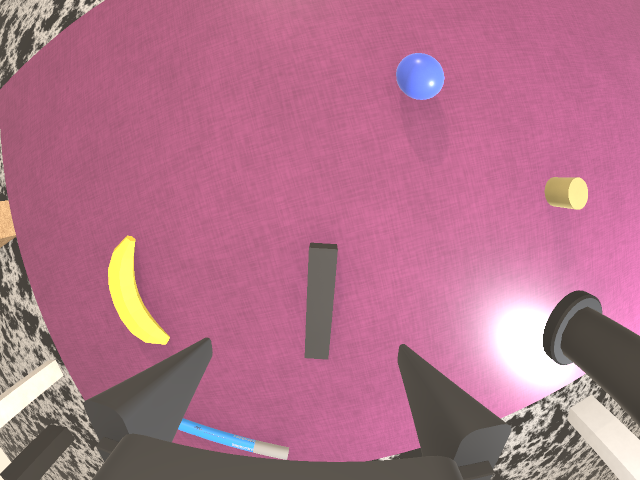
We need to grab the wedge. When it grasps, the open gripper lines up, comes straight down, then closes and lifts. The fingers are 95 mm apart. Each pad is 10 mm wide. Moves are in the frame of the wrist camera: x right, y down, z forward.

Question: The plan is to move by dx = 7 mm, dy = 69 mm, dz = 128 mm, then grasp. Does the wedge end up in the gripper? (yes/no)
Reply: no

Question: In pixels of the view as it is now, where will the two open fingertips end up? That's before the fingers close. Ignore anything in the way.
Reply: (268, 369) and (368, 371)

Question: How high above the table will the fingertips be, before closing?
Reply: 11 mm

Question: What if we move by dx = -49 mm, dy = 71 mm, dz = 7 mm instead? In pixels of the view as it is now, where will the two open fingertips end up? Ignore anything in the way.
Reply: (158, 434) and (304, 456)

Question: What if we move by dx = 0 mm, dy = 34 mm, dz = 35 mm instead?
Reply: (233, 377) and (381, 382)
